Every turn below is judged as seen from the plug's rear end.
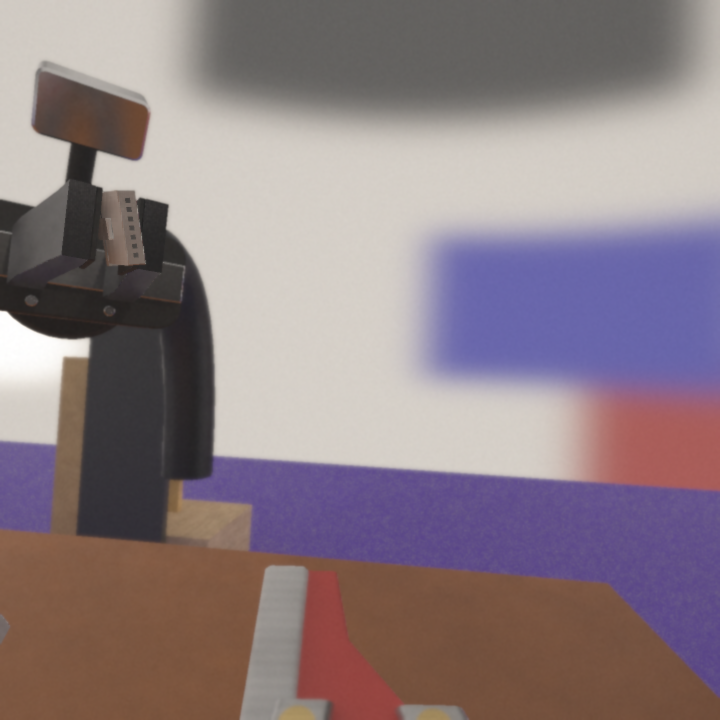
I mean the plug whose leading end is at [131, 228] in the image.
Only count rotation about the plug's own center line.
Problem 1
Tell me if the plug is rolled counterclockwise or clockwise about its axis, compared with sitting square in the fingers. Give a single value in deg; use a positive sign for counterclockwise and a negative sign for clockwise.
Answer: -16
